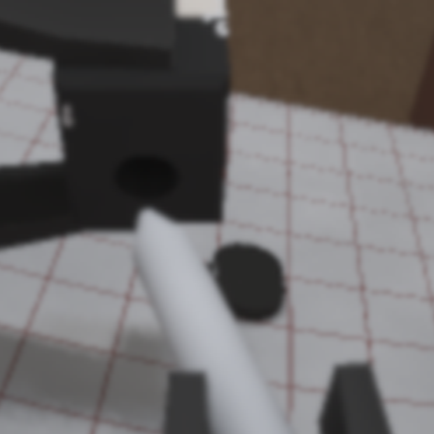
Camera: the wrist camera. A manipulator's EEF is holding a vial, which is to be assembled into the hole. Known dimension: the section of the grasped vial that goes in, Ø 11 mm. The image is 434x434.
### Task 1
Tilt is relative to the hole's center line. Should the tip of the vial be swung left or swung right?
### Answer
It should be swung right.
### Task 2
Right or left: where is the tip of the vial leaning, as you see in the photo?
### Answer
left
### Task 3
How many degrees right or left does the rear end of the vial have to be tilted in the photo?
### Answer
16° left.
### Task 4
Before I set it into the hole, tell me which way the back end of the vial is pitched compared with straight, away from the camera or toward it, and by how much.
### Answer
Toward the camera by 11°
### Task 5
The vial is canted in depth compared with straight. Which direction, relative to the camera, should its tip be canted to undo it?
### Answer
Toward the camera
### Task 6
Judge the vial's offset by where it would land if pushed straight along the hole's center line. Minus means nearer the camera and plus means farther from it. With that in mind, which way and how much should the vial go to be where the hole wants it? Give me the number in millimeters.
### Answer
+7 mm
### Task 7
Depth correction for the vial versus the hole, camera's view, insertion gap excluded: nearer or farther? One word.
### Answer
farther
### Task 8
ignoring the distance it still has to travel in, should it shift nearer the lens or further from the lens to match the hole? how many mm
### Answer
further from the lens, 7 mm
